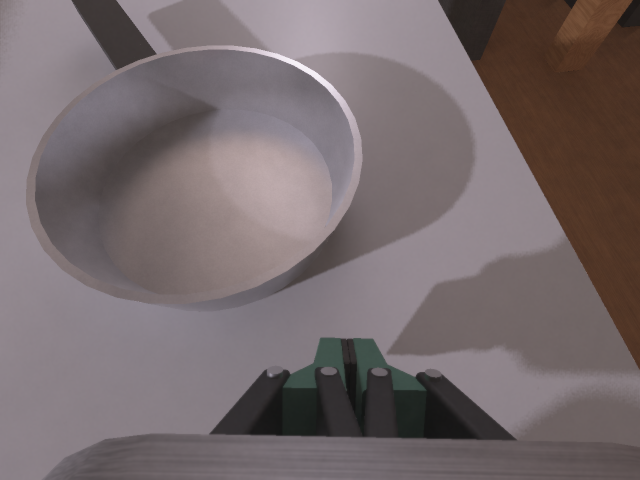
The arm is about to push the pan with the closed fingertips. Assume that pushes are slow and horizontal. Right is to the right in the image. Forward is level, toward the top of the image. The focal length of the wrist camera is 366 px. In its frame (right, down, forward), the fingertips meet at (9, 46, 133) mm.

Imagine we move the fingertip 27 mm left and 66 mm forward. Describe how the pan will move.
It slides, and turns counterclockwise by about 10° (seen from above).

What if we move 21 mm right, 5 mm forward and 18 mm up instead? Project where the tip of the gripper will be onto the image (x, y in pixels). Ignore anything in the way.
(414, 340)

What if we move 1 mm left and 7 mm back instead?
(343, 387)

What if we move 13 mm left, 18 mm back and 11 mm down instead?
(309, 423)

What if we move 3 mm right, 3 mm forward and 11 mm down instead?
(350, 362)
